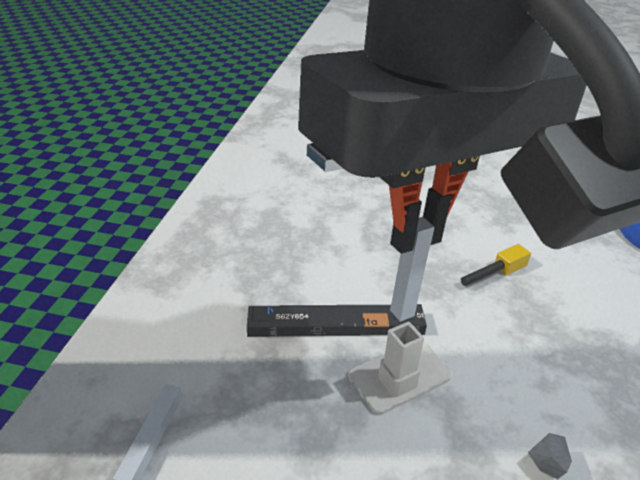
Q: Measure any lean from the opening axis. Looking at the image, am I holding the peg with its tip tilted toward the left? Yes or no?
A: Yes

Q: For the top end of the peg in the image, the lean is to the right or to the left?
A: right

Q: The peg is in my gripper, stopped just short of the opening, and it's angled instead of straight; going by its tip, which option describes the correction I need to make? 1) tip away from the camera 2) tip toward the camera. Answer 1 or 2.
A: 1

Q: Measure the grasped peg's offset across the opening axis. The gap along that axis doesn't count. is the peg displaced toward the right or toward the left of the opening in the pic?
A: toward the left

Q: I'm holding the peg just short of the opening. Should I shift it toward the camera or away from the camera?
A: I should shift it away from the camera.

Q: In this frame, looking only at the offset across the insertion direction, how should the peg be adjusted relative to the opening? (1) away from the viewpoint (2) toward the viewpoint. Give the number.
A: 1

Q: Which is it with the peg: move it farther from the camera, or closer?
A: Move it farther from the camera, 1.4 mm.
